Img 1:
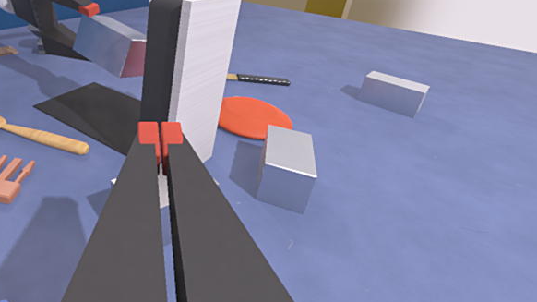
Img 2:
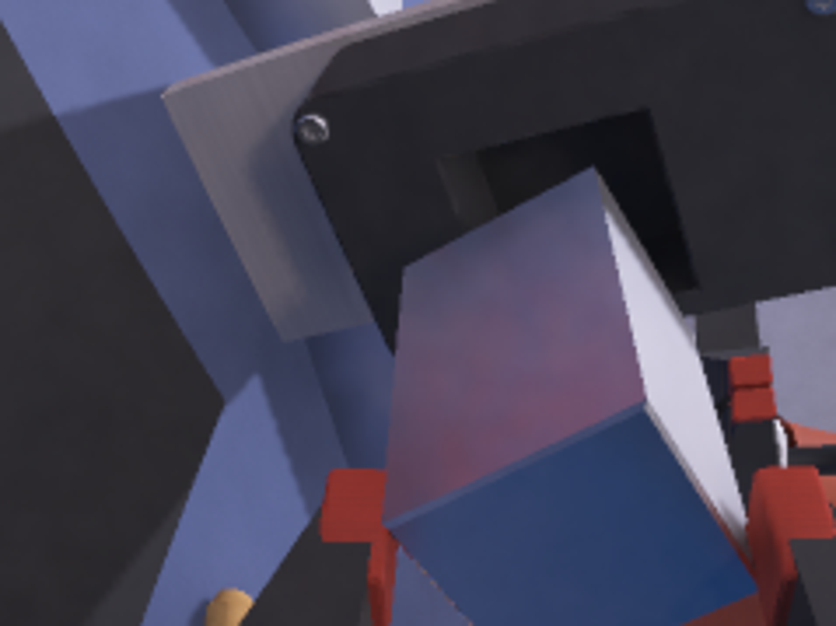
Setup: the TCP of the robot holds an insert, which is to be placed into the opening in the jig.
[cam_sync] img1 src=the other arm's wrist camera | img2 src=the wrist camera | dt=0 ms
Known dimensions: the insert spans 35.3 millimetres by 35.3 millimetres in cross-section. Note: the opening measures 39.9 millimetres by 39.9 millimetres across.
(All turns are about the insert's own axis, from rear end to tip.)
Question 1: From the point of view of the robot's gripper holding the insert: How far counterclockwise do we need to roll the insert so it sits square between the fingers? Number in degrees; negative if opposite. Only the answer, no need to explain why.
-30

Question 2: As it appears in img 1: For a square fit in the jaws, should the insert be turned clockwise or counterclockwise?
counterclockwise
